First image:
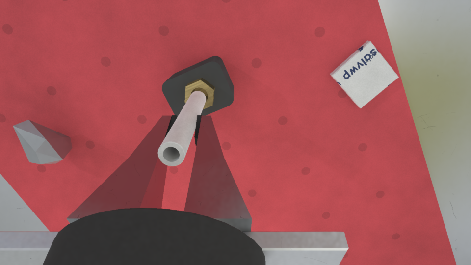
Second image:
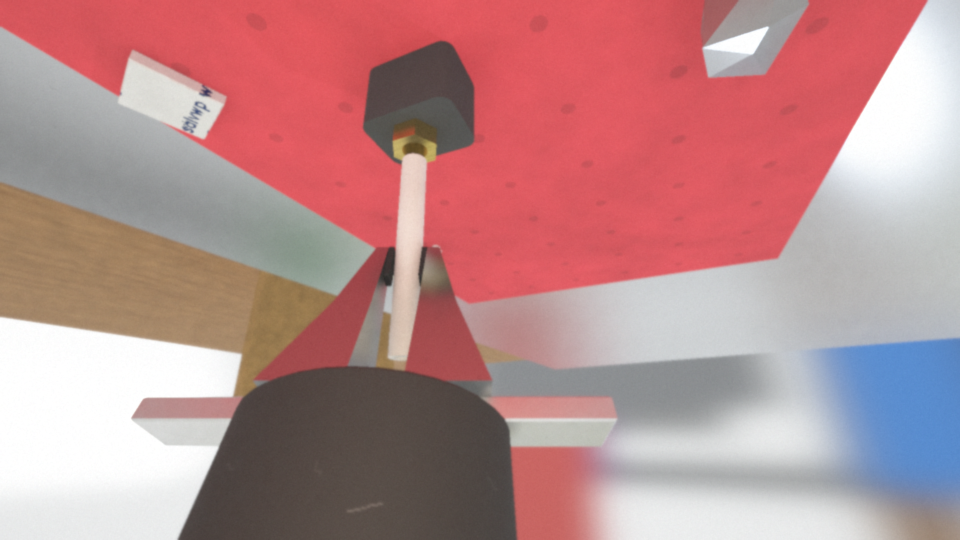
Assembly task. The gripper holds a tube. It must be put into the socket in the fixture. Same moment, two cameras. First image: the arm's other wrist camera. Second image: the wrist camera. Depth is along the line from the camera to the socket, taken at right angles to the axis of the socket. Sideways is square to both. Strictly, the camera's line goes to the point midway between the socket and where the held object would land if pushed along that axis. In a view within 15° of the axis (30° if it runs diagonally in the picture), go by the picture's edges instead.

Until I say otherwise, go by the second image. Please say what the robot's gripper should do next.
It's lined up and straight, so push it straight in.
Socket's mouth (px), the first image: x=199, y=96
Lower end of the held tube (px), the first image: x=197, y=98
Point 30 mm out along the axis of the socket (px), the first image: x=192, y=110
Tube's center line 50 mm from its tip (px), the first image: x=183, y=128
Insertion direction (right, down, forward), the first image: [0.00, -0.35, 0.93]
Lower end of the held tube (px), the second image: x=414, y=161
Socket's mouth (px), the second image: x=414, y=150
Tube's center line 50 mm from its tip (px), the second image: x=407, y=281
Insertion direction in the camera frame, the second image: [0.00, -0.93, 0.38]
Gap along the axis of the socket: 5.3 mm
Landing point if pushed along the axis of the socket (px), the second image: x=415, y=150
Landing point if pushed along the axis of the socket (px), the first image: x=198, y=96
